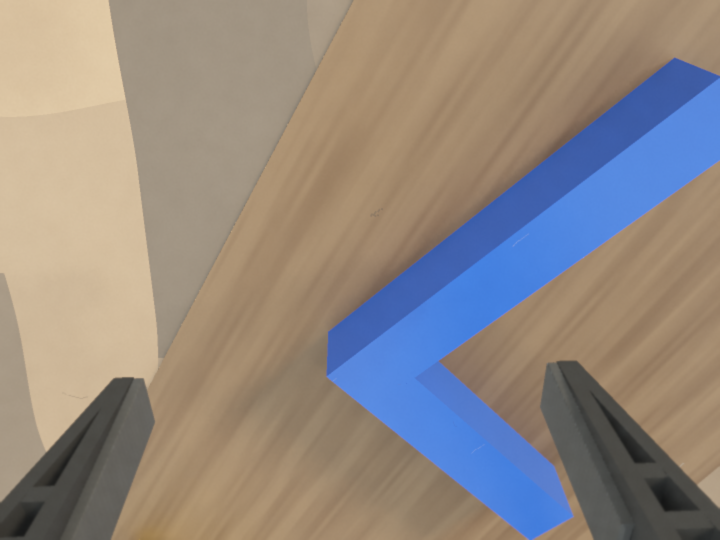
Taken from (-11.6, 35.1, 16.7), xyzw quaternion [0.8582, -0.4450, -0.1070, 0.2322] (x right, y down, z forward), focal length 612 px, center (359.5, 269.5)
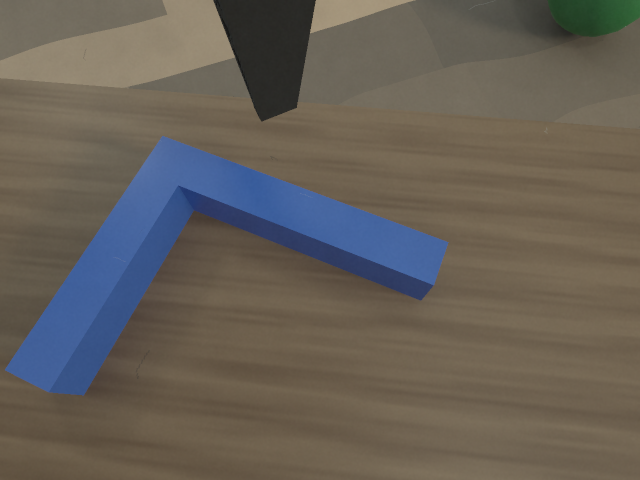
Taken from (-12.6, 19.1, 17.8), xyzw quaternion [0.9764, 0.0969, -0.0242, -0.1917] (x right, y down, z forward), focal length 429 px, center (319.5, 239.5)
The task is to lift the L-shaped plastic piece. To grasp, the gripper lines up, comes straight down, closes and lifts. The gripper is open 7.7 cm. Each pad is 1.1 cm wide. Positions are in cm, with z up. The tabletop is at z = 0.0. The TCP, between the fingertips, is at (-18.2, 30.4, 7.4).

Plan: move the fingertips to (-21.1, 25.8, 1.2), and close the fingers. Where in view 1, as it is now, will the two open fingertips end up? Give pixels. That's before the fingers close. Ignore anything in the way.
(293, 386) and (529, 377)

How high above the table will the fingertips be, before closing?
1.2 cm

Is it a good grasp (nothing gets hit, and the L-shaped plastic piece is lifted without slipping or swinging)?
Yes.
